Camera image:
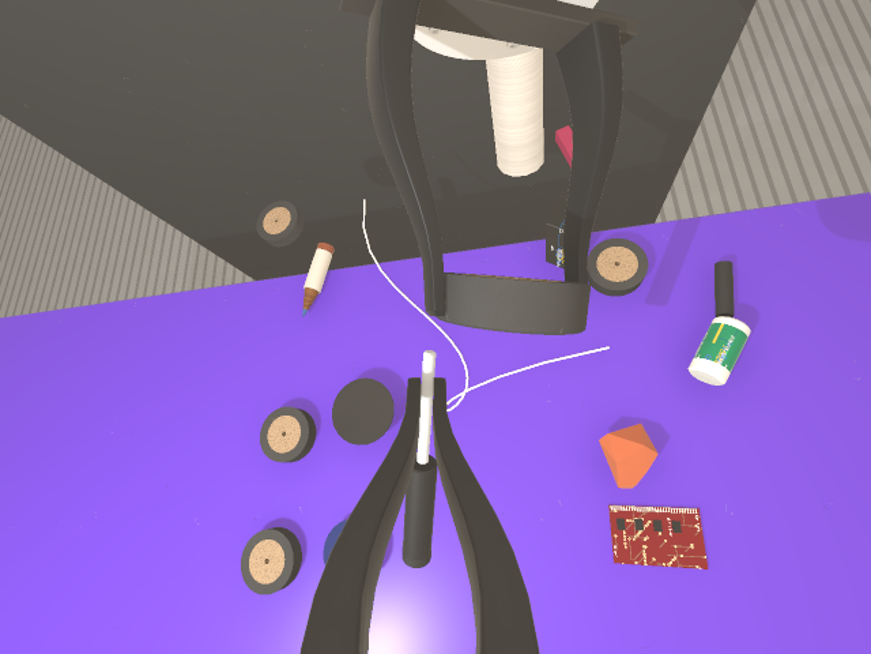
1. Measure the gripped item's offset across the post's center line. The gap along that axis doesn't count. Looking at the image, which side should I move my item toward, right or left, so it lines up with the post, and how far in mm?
Left, 26.5 mm
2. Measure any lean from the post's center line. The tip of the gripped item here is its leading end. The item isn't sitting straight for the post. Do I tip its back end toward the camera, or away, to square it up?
Toward
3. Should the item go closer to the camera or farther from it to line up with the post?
Closer
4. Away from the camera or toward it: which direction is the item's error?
Away from the camera.
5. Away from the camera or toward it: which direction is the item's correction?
Toward the camera.
